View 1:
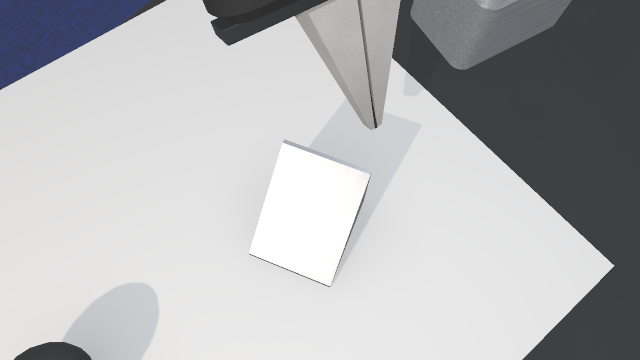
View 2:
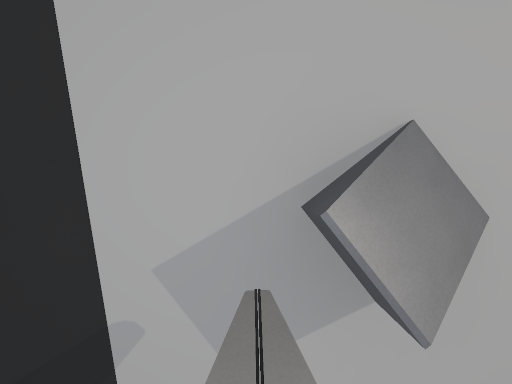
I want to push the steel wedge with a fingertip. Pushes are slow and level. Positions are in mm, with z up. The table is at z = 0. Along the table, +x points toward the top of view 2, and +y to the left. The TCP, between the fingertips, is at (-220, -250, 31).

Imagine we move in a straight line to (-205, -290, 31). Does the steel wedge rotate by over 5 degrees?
No.

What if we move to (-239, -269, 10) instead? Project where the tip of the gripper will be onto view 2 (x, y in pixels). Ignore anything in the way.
(312, 334)

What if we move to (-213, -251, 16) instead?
(261, 261)

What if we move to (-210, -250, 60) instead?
(259, 291)

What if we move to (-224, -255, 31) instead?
(274, 312)
